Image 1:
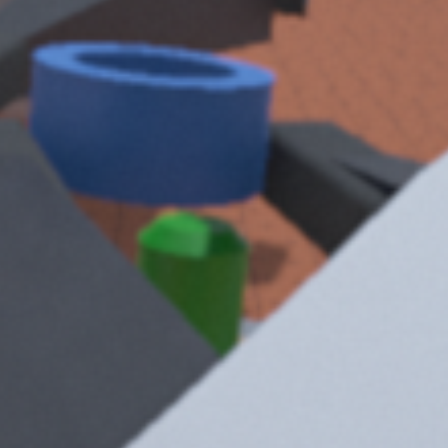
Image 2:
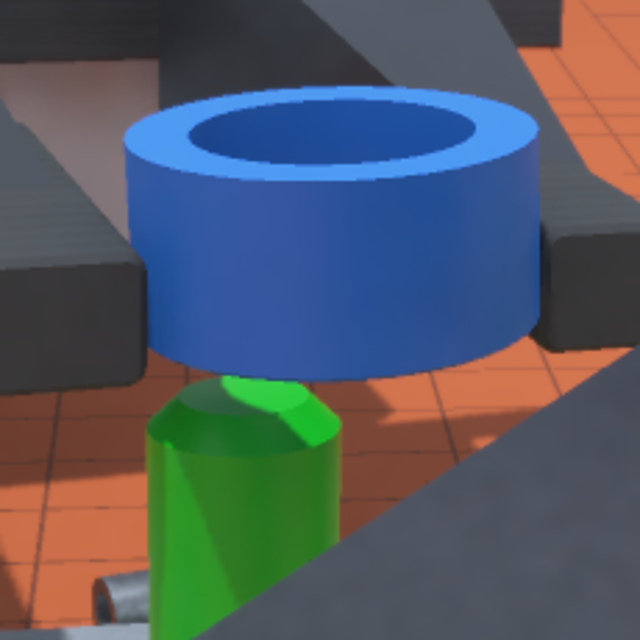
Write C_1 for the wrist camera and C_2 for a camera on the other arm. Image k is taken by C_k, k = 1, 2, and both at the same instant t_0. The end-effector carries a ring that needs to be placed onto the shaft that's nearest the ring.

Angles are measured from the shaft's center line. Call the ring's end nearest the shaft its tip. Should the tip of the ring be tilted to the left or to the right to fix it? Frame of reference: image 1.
The tip should be tilted to the right.
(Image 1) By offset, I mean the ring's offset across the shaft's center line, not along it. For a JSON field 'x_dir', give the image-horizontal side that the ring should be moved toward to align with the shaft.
right
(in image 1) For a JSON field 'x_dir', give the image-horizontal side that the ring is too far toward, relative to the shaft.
left
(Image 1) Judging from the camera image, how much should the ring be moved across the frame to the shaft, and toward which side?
6 mm toward the right
